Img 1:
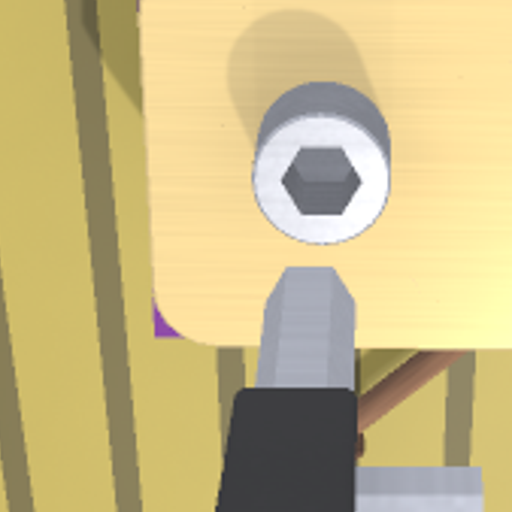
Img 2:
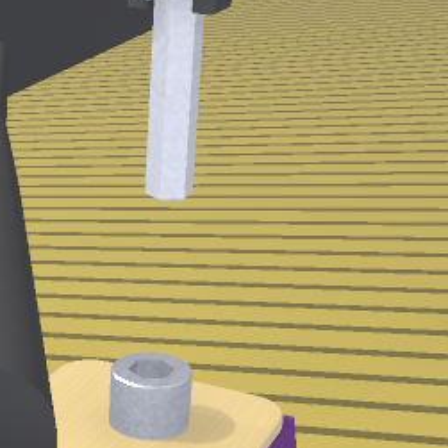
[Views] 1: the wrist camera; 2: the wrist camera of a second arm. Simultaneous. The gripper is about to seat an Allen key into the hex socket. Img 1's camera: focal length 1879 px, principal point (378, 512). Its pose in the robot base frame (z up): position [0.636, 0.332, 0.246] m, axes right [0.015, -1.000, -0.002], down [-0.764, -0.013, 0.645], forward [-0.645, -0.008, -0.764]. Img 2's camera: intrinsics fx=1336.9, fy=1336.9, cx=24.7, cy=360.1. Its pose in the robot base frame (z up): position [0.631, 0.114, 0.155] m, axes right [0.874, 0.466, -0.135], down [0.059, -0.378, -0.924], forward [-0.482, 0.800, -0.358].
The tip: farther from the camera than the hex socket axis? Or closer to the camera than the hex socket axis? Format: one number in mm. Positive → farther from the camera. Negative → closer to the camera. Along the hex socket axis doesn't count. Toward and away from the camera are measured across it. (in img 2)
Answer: -0.4
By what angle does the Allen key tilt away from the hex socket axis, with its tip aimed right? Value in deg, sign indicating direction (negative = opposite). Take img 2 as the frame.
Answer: 0
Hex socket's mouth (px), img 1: (321, 181)
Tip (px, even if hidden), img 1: (310, 300)
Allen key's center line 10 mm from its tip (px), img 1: (307, 344)
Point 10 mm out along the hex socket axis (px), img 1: (319, 214)
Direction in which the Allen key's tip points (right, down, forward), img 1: [0.00, -0.51, 0.86]
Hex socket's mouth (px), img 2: (151, 368)
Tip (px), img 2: (168, 195)
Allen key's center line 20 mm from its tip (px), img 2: (174, 88)
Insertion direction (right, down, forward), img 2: [-0.01, 0.90, 0.43]
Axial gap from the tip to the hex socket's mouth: 36.2 mm
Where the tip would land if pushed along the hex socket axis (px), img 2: (158, 370)
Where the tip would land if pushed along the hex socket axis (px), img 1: (320, 169)
